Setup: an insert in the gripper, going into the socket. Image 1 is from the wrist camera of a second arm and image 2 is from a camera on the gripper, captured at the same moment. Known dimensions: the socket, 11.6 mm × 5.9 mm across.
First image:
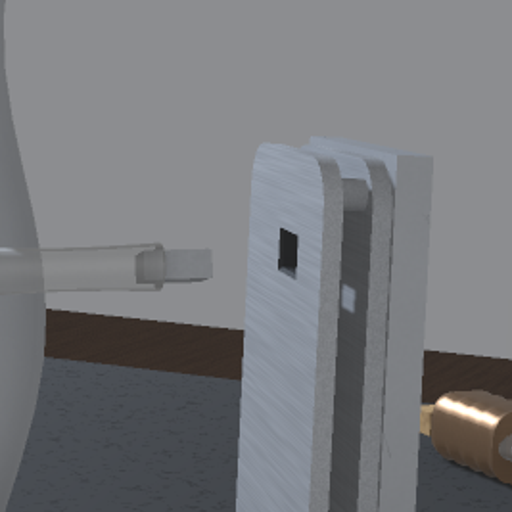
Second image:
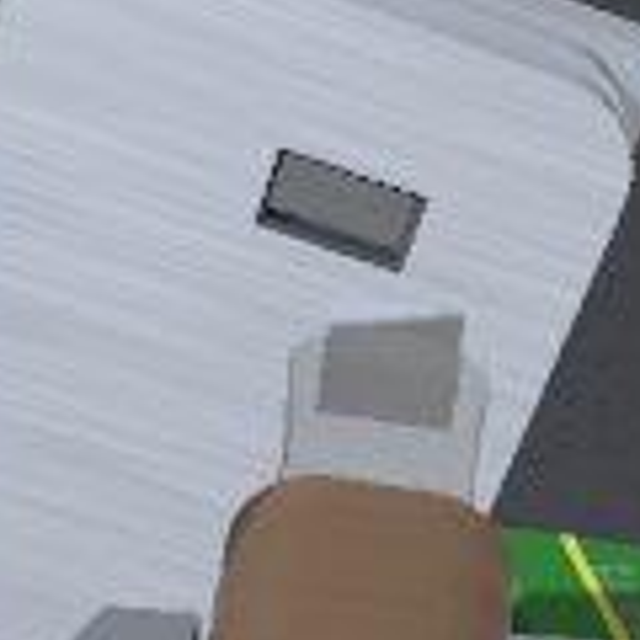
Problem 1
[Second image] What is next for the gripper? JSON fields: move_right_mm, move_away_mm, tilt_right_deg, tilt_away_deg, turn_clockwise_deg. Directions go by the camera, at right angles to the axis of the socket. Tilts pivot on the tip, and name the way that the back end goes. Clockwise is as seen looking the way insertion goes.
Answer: {"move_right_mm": -5.0, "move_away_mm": -3.0, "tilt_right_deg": 2, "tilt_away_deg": -3, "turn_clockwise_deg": 11}
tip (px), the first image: (207,265)
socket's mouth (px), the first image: (287,253)
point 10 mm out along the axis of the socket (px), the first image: (227,251)
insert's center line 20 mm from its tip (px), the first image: (78,269)
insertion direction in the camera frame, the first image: [0.97, 0.04, 0.24]
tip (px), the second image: (394,327)
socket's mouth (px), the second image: (341,211)
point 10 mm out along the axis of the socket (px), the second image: (335,263)
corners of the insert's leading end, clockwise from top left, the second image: (336,293), (460,312), (452,360), (329,341)
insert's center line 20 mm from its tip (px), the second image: (379,463)
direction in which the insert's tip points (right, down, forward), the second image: [0.06, -0.62, 0.78]
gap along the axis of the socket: 14 mm
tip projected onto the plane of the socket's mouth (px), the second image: (399,250)
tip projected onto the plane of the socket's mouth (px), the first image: (295,267)
